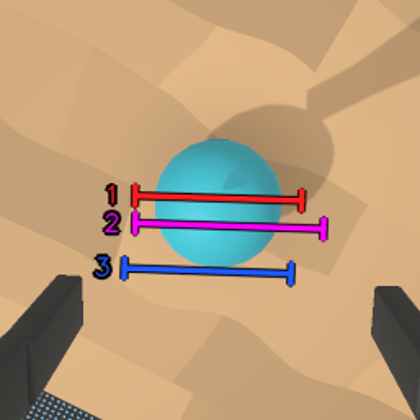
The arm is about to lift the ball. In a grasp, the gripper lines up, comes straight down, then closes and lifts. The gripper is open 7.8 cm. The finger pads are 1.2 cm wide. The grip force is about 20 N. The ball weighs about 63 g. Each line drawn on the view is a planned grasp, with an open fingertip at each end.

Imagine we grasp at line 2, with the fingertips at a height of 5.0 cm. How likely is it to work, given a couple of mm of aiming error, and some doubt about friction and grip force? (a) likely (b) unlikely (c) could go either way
b
